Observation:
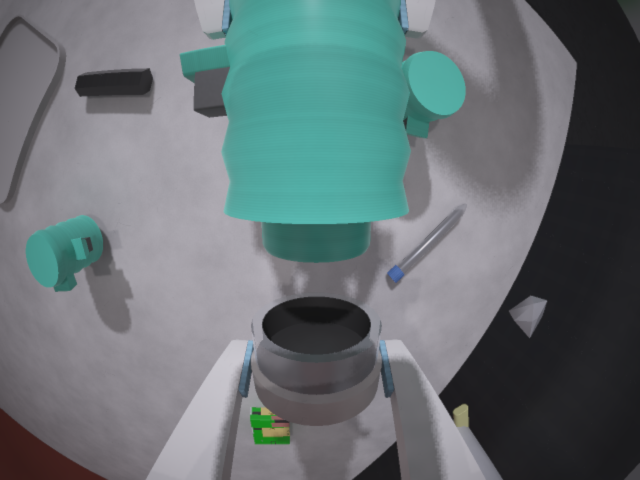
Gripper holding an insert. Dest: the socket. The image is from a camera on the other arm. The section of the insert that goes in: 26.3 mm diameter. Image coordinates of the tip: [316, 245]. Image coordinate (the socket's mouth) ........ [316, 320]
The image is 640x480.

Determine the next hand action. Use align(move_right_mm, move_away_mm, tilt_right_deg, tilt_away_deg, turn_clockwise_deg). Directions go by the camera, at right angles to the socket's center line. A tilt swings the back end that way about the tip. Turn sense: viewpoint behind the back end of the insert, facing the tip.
align(0.0, 0.0, 0, 0, 0)
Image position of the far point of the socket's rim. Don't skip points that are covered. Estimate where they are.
[316, 296]
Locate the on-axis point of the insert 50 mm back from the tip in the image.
[315, 46]
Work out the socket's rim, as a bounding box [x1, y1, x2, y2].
[261, 296, 370, 354]
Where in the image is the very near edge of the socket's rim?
[316, 354]
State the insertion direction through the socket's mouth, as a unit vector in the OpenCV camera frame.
[0.00, 0.97, 0.24]
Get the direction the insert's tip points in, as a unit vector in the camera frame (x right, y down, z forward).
[0.00, 0.97, 0.24]
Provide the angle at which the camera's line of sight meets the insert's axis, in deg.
74 degrees
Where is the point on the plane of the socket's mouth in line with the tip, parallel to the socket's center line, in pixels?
[316, 320]
